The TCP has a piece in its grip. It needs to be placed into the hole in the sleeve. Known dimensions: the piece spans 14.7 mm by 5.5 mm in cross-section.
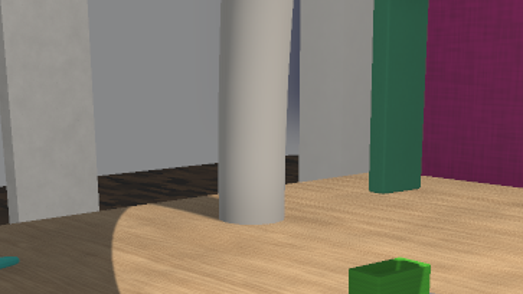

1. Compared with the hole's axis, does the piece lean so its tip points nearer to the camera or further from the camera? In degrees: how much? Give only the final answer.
0°

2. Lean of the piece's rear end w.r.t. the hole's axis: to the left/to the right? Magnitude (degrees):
0°

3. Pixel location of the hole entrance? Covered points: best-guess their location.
(390, 266)

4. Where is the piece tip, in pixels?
(394, 190)

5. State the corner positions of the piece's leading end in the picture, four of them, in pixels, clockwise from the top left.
(369, 192), (405, 186), (419, 188), (383, 194)

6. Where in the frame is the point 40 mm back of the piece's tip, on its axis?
(400, 28)

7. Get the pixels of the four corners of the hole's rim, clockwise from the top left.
(358, 269), (400, 259), (422, 264), (379, 274)

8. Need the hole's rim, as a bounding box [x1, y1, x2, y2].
[358, 259, 422, 274]

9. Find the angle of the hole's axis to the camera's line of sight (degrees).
76°

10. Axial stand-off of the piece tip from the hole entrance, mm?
20.6 mm

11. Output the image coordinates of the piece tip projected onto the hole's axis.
(393, 190)

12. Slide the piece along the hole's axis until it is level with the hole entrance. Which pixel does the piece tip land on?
(391, 267)

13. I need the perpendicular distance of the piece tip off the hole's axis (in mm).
0.8 mm
